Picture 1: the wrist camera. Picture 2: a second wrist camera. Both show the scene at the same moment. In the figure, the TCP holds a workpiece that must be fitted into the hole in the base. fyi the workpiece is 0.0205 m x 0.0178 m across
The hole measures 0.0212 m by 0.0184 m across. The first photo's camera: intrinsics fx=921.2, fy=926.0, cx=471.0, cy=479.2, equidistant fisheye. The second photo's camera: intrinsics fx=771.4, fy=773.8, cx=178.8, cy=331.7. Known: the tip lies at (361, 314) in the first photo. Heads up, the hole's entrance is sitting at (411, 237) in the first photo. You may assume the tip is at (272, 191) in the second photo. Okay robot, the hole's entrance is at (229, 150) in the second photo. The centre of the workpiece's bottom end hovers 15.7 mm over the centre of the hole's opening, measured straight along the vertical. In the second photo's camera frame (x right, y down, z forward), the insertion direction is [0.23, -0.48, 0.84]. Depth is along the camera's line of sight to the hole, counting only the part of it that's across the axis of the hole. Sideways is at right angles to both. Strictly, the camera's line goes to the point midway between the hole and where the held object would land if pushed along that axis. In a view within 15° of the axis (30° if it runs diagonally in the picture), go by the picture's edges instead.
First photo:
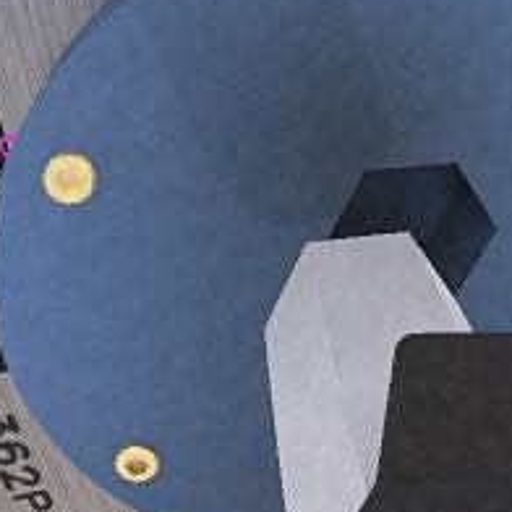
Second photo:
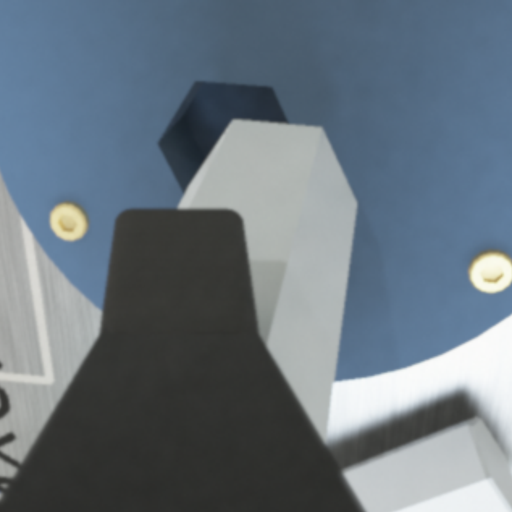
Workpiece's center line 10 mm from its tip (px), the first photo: (376, 359)
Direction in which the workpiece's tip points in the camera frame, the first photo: [-0.24, -0.57, 0.78]
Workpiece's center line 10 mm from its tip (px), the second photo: (259, 230)

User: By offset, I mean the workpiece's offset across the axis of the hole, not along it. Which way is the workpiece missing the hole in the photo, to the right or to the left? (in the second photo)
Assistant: It's missing it to the right.

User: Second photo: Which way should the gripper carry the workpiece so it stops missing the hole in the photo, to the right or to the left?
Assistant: It should carry it to the left.
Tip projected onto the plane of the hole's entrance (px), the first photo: (343, 245)
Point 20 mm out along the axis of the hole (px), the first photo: (447, 325)
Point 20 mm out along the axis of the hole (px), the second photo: (199, 198)
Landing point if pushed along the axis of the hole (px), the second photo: (287, 154)
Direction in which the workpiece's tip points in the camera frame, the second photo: [0.24, -0.57, 0.78]

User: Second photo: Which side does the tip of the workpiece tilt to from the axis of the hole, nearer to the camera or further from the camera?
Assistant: Nearer
